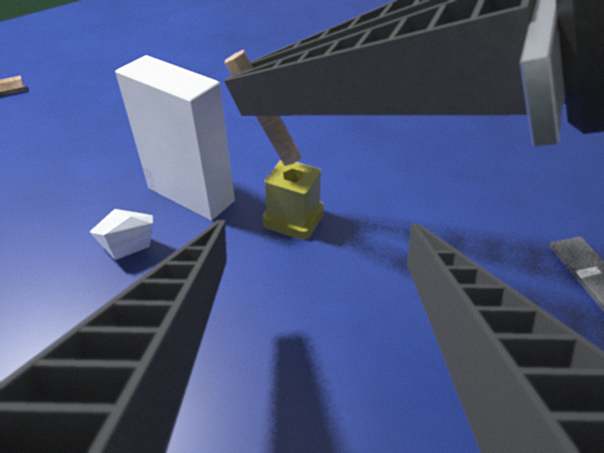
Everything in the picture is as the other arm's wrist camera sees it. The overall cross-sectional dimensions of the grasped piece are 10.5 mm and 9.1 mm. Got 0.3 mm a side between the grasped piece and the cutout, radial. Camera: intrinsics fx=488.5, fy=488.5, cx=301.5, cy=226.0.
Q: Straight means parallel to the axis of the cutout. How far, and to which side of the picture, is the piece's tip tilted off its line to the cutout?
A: 27° to the right
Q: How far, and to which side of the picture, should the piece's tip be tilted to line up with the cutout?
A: 27° to the left
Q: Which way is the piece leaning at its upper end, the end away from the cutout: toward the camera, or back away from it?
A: Back away from it
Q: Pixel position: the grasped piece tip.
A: (293, 160)
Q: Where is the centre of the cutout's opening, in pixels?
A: (293, 175)
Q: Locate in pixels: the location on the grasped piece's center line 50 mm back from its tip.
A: (238, 63)
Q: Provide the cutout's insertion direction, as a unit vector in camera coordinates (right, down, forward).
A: [0.00, 0.71, 0.70]
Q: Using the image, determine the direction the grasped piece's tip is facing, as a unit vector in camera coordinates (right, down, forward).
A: [0.46, 0.76, 0.45]
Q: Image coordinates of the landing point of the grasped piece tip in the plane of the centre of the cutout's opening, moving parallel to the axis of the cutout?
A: (293, 175)
